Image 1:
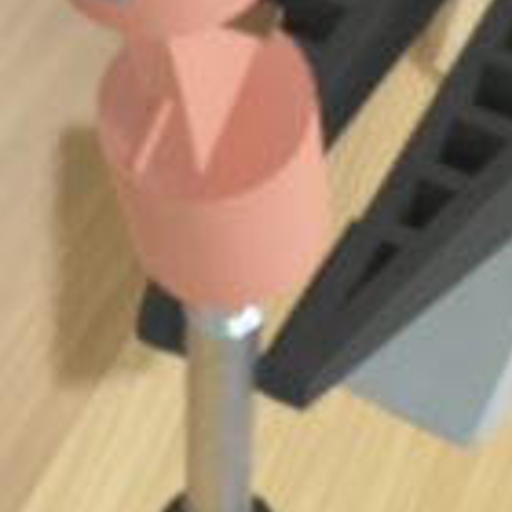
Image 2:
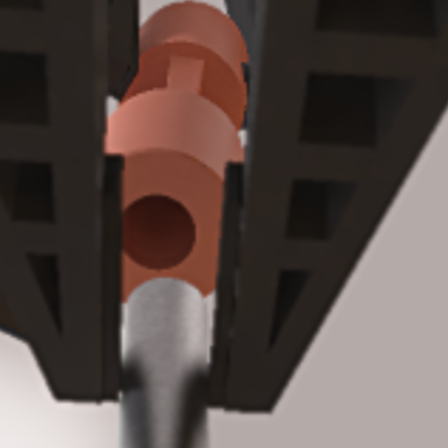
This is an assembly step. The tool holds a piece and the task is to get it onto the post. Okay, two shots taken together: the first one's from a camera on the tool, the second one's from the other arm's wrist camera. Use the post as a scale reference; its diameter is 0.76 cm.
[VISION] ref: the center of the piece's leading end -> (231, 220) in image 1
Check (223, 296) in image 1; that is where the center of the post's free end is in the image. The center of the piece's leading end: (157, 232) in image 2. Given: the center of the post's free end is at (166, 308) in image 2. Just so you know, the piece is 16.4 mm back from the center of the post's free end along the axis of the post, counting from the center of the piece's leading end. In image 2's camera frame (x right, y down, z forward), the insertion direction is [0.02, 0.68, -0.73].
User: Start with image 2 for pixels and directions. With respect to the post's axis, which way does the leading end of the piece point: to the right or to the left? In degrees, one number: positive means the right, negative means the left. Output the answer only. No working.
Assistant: -3.1
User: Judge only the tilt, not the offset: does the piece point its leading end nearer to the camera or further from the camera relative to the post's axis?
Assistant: Nearer
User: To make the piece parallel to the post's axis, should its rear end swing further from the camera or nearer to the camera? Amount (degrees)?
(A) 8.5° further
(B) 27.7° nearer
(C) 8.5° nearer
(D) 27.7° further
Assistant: C
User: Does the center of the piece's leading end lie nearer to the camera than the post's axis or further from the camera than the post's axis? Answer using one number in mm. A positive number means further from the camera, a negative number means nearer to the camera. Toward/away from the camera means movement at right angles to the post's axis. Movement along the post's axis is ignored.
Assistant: 1.3
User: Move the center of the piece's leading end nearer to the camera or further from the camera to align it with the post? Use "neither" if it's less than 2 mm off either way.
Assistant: neither
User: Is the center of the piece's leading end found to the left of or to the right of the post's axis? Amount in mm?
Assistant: 1.1 mm left
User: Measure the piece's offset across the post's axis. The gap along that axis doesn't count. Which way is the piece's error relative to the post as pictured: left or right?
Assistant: Left
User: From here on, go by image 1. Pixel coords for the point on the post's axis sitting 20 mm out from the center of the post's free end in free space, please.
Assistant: (227, 180)
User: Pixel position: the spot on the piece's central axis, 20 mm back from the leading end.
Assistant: (205, 109)
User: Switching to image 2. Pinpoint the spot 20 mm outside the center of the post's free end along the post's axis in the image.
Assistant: (169, 204)
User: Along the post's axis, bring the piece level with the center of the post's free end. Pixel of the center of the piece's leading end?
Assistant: (154, 320)
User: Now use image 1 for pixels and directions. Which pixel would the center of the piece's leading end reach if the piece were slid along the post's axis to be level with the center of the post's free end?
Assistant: (228, 311)
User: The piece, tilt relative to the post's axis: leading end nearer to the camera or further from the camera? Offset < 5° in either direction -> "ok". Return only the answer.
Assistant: Further
